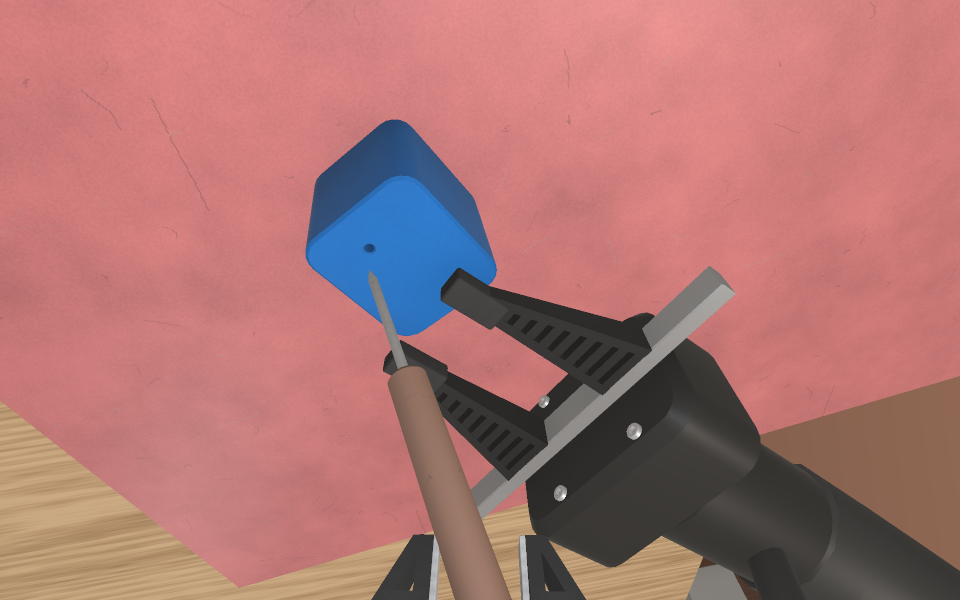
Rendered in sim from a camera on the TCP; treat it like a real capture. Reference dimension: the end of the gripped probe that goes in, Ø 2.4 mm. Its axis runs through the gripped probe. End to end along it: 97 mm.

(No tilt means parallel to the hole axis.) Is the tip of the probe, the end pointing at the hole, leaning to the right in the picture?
No
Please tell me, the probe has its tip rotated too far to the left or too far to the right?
Too far to the left.
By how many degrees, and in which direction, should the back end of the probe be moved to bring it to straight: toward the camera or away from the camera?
7°, toward the camera
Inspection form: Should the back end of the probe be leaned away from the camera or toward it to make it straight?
The back end should be leaned 7° toward the camera.
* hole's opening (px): (369, 249)
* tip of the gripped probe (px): (369, 270)
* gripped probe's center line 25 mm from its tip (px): (393, 338)
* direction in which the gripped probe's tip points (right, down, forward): [-0.35, -0.68, 0.64]
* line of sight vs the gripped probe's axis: 43°
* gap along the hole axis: 11 mm
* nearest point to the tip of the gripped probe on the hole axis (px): (369, 270)
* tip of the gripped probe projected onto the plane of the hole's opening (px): (369, 249)
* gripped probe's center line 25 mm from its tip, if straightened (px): (370, 332)
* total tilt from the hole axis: 14°
